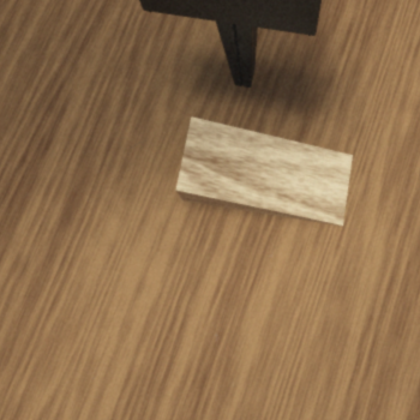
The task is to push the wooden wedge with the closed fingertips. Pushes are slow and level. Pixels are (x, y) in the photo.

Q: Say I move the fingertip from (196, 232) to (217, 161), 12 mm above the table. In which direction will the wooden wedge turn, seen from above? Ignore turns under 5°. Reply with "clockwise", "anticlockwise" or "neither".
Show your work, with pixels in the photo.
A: In the photo, it goes mostly up.
The center of mass is at (246, 171).
The push's line passes left of the center of mass.
Pushing up, left of the center of mass, turns it clockwise.
Answer: clockwise
